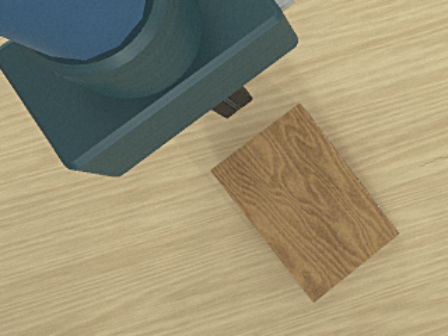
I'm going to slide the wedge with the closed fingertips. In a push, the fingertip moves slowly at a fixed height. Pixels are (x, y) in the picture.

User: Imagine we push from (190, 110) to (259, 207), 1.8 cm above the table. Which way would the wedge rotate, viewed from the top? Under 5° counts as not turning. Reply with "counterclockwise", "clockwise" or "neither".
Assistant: counterclockwise
